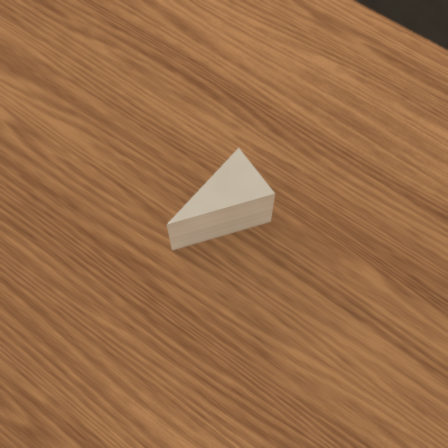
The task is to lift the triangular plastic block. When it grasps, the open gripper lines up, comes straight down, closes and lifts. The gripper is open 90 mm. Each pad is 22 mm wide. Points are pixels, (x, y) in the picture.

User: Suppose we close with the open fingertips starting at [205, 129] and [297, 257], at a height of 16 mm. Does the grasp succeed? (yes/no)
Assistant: yes
